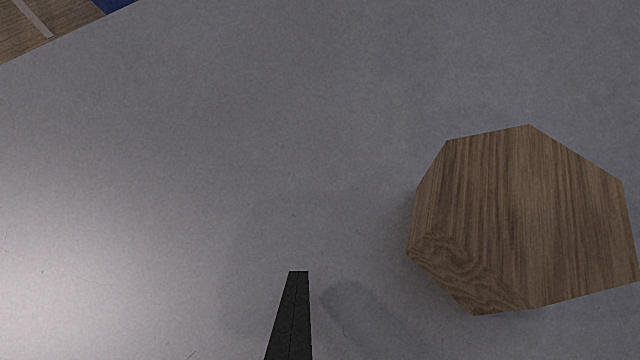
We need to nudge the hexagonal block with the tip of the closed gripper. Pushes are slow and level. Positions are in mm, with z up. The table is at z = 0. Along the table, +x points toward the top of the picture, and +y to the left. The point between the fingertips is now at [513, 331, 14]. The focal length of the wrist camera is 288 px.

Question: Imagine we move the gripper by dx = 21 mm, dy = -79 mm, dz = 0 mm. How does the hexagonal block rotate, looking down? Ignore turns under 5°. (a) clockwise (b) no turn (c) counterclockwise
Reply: b

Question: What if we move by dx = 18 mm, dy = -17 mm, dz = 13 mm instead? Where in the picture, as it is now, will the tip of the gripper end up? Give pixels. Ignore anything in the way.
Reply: [340, 230]
